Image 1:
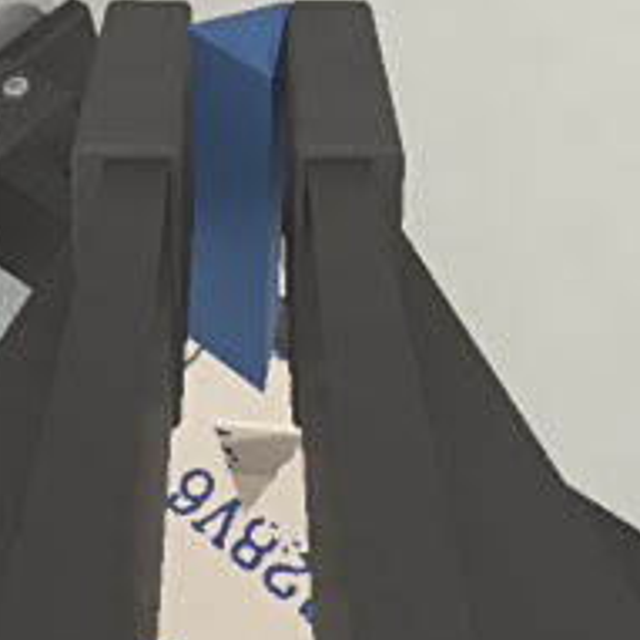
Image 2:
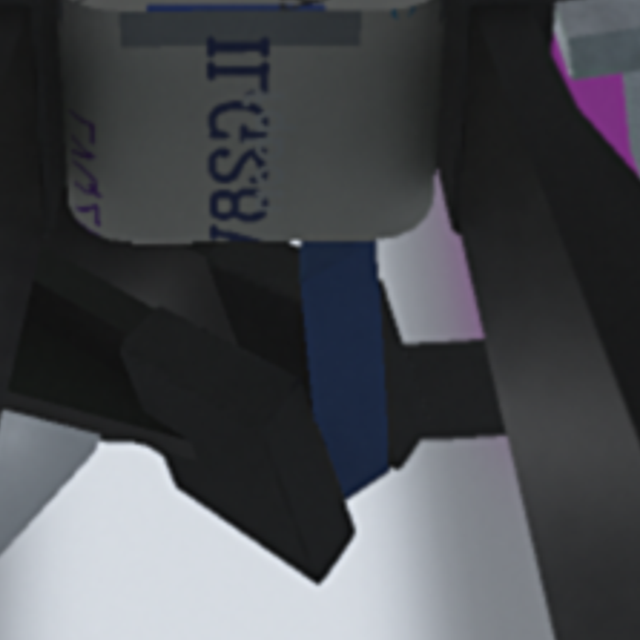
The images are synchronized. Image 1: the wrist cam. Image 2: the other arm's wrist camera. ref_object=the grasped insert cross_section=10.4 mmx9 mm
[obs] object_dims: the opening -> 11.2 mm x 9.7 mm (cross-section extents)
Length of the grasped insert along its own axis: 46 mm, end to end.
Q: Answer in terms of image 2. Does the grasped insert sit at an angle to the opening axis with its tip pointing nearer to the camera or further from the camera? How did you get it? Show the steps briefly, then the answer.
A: Tip at (325, 239)
30 mm back along its center line: (338, 403)
If it were straight, that would be at (320, 428)
The difference has a component of 24.8 px further from the camera
At about 7.24 px/mm, that's 24.8 / 7.24 = 3.4 mm
Its rear end leans asin(3.4 / 30) = 7° that way, so its tip points nearer to the camera
Final answer: nearer

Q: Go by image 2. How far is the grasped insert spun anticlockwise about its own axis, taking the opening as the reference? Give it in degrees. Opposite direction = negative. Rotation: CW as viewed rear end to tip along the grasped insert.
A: +32

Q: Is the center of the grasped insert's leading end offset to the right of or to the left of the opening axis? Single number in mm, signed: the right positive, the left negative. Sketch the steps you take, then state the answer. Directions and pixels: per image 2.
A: Tip at (325, 239), opening at (307, 130)
Gap along the axis ≈ 14.6 mm
Pushed straight in, it lands at (327, 136)
Its miss has a component of 20.4 px to the right
Scale that way ≈ 8.92 px/mm
Offset = 20.4 / 8.92 = 2.3 mm
Final answer: +2.3

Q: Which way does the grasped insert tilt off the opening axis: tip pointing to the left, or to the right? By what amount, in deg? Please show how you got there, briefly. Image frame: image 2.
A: Tip at (325, 239)
30 mm back along its center line: (338, 403)
If it were straight, that would be at (320, 428)
The difference has a component of 18.6 px to the right
At about 7.94 px/mm, that's 18.6 / 7.94 = 2.3 mm
Its rear end leans asin(2.3 / 30) = 4° that way, so its tip points to the left
Final answer: left, 4°

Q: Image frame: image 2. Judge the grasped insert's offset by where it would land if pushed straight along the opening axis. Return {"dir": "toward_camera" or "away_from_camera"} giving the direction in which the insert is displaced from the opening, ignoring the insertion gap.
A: {"dir": "toward_camera"}

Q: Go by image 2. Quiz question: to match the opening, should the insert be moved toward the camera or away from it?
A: Away from it

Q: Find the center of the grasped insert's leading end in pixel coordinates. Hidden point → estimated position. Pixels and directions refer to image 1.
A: (244, 351)

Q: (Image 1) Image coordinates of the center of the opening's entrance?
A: (254, 453)

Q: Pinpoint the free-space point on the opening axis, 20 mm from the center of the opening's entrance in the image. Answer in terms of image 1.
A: (230, 338)

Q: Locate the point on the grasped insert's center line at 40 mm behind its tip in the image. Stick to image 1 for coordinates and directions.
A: (247, 74)

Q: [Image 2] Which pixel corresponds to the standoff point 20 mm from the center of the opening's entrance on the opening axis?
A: (304, 269)

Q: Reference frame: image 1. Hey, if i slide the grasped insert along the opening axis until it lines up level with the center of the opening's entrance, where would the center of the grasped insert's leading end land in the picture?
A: (261, 433)

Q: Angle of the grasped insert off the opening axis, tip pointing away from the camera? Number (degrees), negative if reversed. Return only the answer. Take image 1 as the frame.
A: +2
